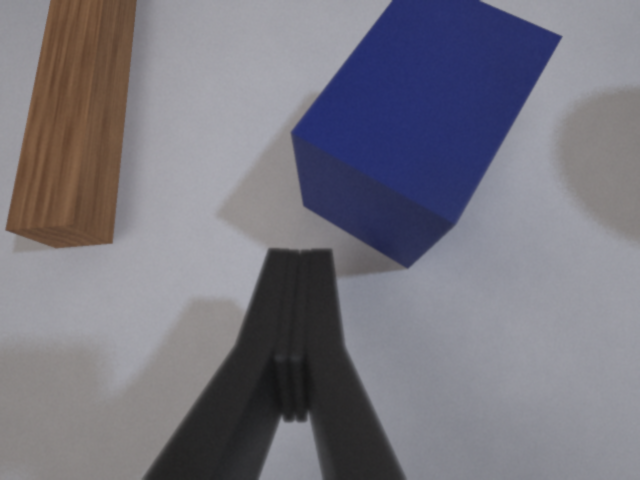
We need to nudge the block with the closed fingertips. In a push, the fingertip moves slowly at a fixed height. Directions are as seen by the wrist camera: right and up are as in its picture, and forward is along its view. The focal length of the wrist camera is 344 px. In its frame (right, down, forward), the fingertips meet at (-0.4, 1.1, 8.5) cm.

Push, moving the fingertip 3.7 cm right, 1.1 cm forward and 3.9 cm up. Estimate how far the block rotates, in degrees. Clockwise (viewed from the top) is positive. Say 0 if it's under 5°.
-21

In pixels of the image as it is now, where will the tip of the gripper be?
(434, 137)

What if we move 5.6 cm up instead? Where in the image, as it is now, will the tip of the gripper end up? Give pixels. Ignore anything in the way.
(301, 57)

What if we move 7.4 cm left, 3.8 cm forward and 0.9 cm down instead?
(99, 296)

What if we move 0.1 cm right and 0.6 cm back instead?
(306, 286)
